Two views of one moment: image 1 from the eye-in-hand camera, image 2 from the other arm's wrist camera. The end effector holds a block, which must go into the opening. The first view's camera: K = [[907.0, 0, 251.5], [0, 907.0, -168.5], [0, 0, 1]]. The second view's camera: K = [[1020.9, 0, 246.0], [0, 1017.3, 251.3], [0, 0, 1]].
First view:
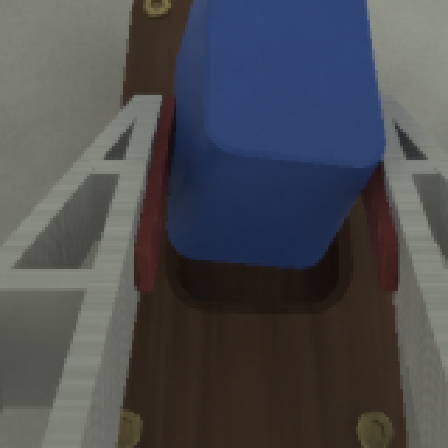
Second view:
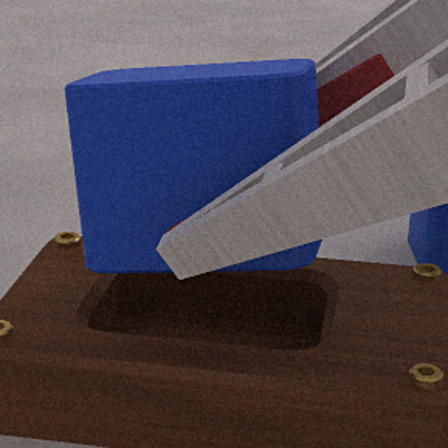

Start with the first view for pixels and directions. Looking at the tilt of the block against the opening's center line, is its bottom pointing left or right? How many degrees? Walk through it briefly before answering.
Bottom at [245, 147]
30 mm back along its center line: [287, 45]
If it were straight, that would be at [257, 64]
The difference has a component of 27.2 px right
At about 6.57 px/mm, that's 27.2 / 6.57 = 4.1 mm
Its upper end leans asin(4.1 / 30) = 8° that way, so its bottom points left
=> left, 8 degrees
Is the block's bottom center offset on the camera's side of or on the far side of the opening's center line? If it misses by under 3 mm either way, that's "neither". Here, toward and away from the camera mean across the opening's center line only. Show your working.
The first view: bottom at [245, 147], opening at [258, 173]
The second view: bottom at [208, 251], opening at [211, 298]
Let g be the gap along the axis, d the offset away from the first view's camera, and s the offset to the right in the first view
s ≈ -3.0 mm
In the first view it looks 3.7 mm out along the axis: 0.38 g + 0.93 d + 0.02 s = 3.7
In the second view it looks 8.5 mm out along the axis: 0.88 g + 0.16 d + 0.45 s = 8.5
Solving: g = 11.3 mm, d = -0.6 mm
=> neither
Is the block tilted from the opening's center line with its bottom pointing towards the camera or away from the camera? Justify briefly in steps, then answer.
Bottom at [245, 147]
30 mm back along its center line: [287, 45]
If it were straight, that would be at [257, 64]
The difference has a component of 25.2 px away from the camera
At about 5.89 px/mm, that's 25.2 / 5.89 = 4.3 mm
Its upper end leans asin(4.3 / 30) = 8° that way, so its bottom points towards the camera
=> towards
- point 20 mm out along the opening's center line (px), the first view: [266, 126]
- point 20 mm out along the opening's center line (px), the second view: [212, 201]
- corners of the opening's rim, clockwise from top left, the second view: [122, 255], [331, 275], [316, 347], [78, 323]
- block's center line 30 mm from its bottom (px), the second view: [194, 86]
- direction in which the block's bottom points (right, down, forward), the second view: [0.07, 0.96, 0.27]
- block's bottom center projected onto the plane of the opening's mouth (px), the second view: [208, 305]
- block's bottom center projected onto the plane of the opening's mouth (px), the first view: [242, 173]
